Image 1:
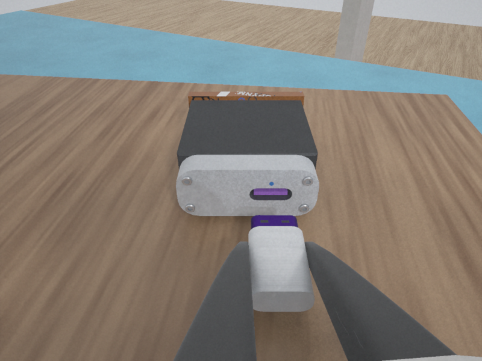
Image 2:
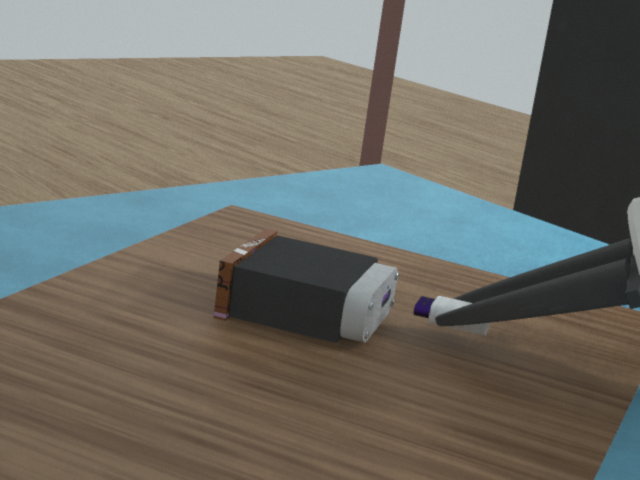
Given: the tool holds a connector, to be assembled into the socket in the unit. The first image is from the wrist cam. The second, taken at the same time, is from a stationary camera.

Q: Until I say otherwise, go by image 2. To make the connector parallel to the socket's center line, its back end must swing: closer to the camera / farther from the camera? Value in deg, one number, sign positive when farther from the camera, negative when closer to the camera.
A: 0
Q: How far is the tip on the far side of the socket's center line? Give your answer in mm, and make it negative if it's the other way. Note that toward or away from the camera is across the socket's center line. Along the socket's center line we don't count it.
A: 0
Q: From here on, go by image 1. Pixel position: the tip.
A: (273, 220)
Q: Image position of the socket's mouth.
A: (270, 194)
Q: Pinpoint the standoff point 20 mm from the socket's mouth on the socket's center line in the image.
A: (273, 224)
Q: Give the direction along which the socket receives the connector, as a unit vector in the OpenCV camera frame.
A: [0.00, -0.60, 0.80]
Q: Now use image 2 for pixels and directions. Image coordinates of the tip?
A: (417, 305)
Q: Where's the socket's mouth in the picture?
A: (386, 298)
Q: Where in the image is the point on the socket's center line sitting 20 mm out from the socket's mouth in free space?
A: (422, 306)
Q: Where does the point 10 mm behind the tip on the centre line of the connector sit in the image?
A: (435, 309)
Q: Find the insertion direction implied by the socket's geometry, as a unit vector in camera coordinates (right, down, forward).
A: [-0.94, -0.21, 0.25]
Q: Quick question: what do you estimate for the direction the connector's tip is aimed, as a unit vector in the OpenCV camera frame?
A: [-0.94, -0.21, 0.26]
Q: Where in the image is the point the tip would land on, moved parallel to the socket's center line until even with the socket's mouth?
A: (386, 298)
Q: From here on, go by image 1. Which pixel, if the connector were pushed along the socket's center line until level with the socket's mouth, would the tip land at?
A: (271, 194)
